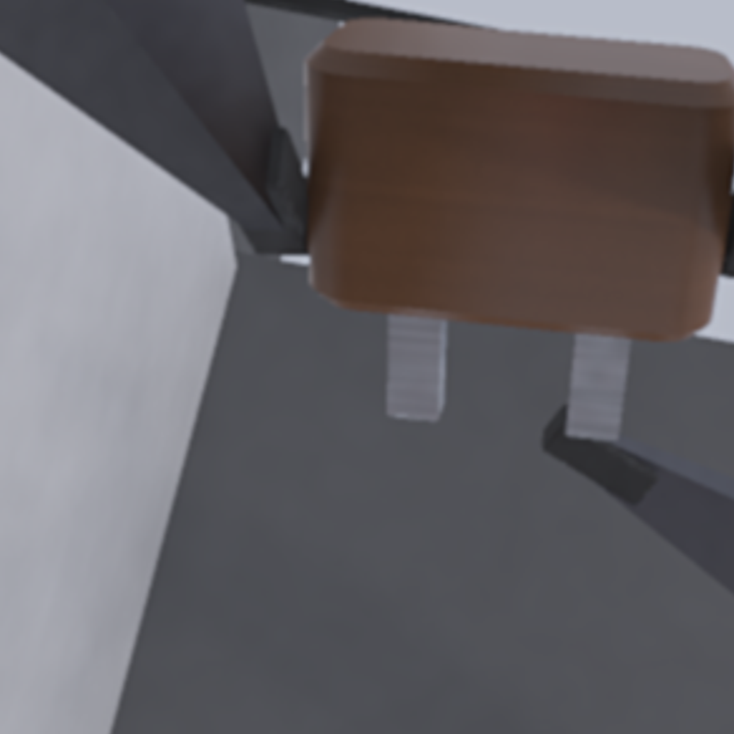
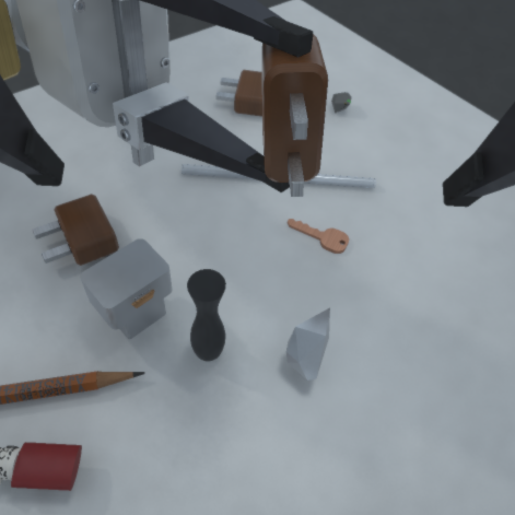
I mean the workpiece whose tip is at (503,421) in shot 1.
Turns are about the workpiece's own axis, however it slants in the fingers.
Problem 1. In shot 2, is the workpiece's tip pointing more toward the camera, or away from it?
Toward
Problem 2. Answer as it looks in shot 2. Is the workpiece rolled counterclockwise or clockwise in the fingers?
Counterclockwise
